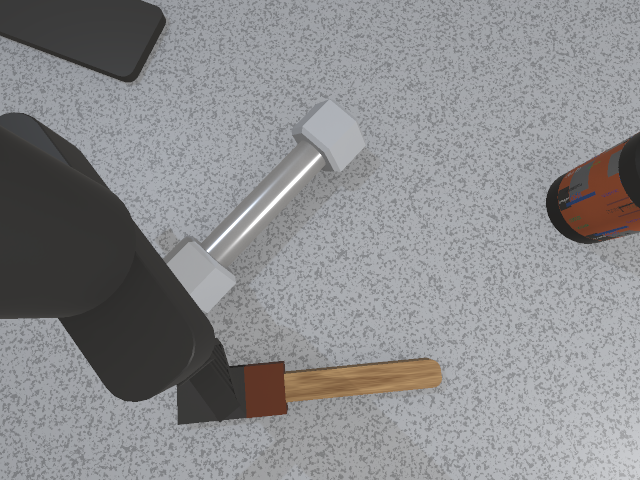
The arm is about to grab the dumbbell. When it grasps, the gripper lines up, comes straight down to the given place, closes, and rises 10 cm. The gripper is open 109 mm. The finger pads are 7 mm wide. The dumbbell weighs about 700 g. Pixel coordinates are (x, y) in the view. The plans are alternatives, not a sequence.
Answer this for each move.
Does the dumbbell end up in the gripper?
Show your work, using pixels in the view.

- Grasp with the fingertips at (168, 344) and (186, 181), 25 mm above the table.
Way in: clear.
The fingers overlap it by 16 mm from their tips.
They meet a corner or a slope.
That's too steep for friction to hold.
Answer: No.

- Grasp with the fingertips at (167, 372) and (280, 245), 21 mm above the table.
Way in: clear.
Between the pads: nothing. They close 3 mm to the side of it.
Answer: No.
